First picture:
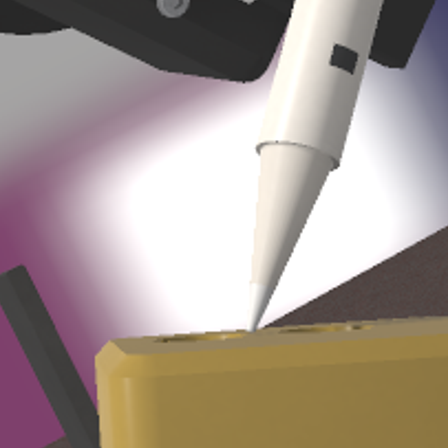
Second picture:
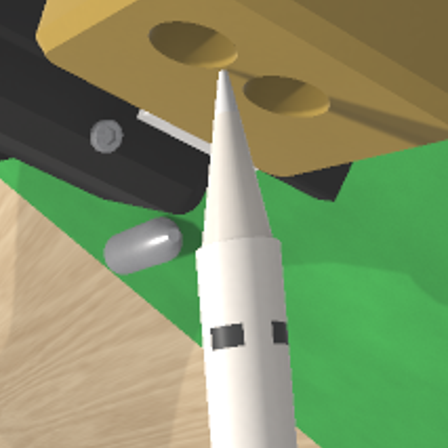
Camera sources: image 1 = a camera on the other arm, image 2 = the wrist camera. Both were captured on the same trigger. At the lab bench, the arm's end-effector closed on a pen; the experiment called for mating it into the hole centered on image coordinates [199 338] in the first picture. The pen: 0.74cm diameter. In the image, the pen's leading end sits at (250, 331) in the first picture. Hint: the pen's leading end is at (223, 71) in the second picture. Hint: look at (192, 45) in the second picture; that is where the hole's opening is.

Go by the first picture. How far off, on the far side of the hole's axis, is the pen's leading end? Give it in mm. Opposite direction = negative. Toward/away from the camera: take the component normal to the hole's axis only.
0
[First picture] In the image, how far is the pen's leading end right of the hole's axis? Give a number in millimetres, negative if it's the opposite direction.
4
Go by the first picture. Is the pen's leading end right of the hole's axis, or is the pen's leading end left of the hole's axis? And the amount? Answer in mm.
Right, 4 mm
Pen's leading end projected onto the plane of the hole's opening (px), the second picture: (224, 68)
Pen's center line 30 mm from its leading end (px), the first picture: (335, 12)
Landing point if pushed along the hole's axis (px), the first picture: (250, 335)
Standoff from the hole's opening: 0 mm
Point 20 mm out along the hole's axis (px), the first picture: (184, 109)
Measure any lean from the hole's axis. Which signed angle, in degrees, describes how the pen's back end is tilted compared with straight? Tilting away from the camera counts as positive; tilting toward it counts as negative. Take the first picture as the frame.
+12°
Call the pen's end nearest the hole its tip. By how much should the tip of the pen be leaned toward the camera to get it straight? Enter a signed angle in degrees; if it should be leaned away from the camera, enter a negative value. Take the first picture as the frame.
-12°
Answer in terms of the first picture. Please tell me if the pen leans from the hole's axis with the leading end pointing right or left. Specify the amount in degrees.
Left, 18 degrees
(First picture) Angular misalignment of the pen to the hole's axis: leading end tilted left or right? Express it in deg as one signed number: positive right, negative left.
-18
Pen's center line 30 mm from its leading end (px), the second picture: (249, 399)
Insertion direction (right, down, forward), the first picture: [0.07, 1.00, 0.04]
